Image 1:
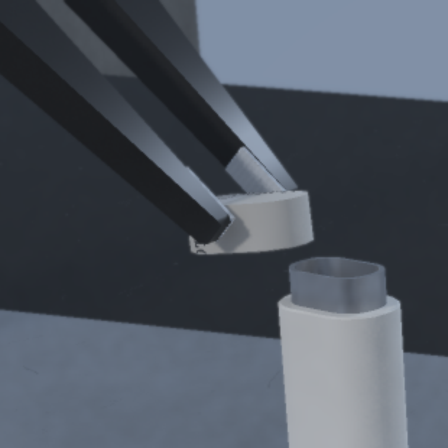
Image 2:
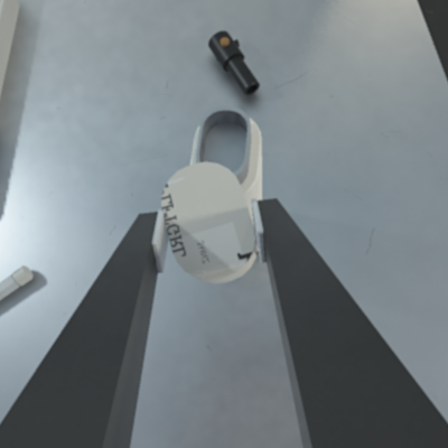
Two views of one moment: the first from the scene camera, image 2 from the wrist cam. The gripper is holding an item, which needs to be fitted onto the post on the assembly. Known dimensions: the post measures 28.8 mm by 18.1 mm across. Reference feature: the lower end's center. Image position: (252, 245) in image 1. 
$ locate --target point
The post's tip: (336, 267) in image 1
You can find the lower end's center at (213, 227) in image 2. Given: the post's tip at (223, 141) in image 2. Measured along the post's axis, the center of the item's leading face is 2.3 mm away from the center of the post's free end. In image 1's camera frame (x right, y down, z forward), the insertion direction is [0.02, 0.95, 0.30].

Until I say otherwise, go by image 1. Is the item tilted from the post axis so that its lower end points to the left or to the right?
Right
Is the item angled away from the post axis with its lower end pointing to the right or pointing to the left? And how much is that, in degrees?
3° right
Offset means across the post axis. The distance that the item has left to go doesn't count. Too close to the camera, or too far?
Too far.
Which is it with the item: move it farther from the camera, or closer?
Move it closer to the camera, 23 mm.
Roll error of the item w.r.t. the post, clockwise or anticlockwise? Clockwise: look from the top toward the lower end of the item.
Anticlockwise
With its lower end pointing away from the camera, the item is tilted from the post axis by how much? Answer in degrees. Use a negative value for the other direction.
-6
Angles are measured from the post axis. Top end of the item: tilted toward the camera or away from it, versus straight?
Away
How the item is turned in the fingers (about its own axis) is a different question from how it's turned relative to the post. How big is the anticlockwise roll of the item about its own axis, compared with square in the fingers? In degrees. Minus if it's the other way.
10
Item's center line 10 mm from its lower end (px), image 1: (247, 211)
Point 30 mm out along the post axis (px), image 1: (329, 161)
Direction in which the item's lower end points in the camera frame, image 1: [0.09, 0.97, 0.21]
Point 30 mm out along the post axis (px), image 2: (215, 93)
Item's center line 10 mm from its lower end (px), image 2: (208, 221)
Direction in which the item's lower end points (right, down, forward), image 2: [0.18, 0.27, 0.95]
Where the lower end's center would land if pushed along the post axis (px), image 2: (214, 229)
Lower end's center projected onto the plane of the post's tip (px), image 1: (252, 253)
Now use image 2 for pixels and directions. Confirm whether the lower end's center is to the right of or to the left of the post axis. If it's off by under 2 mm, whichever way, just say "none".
Left
